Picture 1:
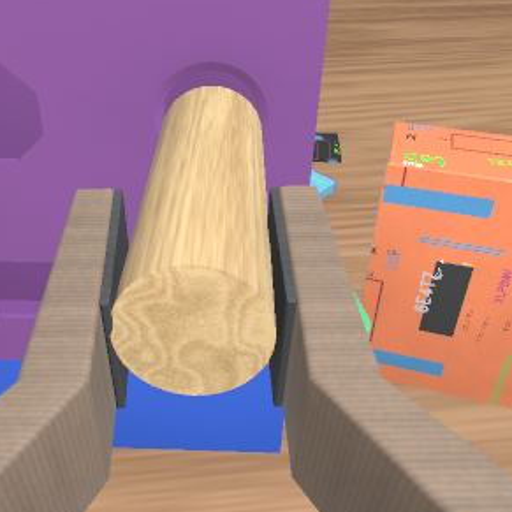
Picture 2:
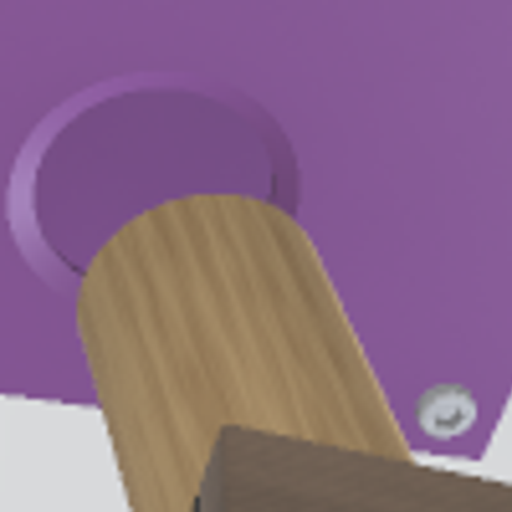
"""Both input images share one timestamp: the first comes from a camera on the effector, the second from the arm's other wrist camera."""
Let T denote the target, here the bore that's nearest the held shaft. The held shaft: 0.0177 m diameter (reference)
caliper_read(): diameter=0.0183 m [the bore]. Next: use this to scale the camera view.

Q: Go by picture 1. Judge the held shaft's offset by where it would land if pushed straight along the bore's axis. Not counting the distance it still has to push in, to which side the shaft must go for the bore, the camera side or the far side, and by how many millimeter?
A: To the far side, 2.3 mm.

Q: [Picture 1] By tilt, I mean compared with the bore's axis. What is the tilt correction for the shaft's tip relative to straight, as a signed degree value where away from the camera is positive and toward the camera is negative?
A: -5.7°

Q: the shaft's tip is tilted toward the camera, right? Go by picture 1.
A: no

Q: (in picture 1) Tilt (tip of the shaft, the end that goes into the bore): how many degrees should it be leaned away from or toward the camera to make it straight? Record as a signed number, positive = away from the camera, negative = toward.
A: -5.7°
